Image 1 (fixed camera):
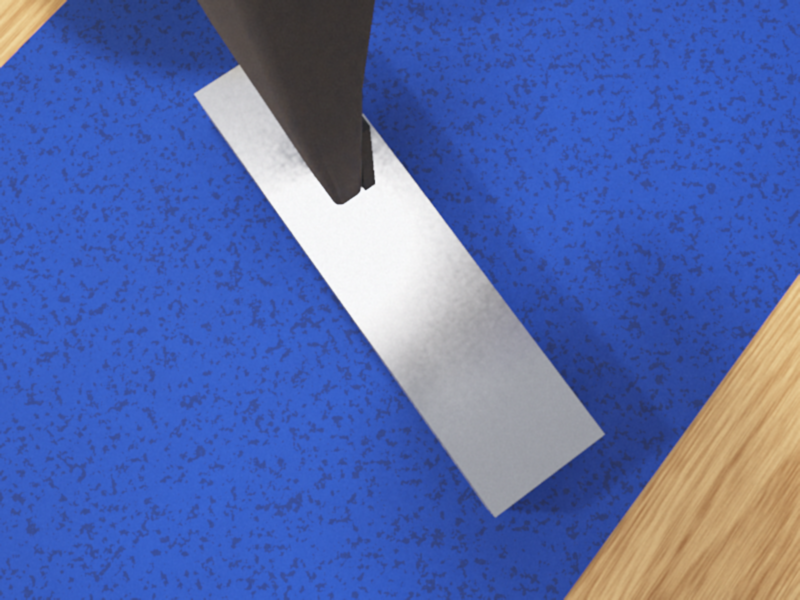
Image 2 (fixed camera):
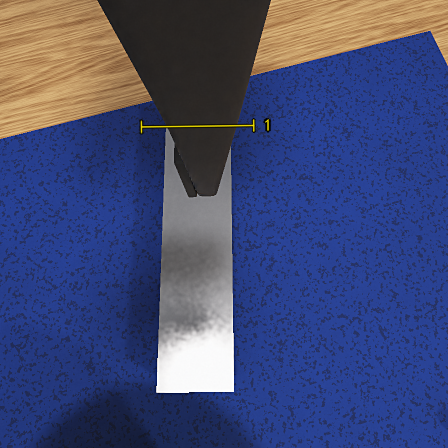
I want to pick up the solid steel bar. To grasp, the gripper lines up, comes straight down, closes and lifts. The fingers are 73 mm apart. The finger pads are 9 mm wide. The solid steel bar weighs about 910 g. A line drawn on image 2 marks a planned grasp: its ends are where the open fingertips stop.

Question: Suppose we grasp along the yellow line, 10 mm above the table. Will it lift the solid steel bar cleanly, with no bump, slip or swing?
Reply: No.
